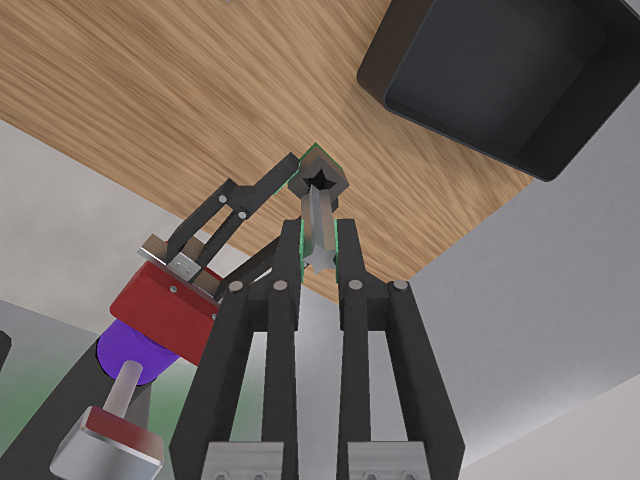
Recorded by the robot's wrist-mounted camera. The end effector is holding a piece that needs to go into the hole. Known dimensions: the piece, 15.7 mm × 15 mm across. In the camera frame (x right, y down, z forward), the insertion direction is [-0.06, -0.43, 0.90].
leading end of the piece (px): (316, 197)
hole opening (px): (318, 186)
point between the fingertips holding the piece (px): (319, 234)
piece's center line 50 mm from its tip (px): (319, 243)
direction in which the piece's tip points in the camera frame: [-0.04, -0.50, 0.86]
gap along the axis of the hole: 5.0 mm
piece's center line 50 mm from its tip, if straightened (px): (322, 235)
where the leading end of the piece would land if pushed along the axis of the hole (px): (315, 194)
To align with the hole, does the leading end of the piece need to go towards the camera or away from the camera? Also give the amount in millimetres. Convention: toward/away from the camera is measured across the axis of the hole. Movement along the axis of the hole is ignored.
towards, 4.2 mm
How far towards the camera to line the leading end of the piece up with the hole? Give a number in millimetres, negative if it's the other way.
4.2
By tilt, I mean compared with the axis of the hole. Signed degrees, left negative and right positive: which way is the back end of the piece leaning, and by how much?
-1.8°
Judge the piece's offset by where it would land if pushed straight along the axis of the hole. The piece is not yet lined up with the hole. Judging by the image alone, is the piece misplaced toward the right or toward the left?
Toward the left
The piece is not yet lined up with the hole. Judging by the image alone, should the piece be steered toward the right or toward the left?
Toward the right
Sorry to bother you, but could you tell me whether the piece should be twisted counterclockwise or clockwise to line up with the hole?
Clockwise
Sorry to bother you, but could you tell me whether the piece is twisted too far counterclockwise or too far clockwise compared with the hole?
Counterclockwise
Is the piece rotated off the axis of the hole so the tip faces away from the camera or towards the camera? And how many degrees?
towards, 4.1°
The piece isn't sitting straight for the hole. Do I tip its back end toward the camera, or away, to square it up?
Toward
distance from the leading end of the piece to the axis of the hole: 4.9 mm
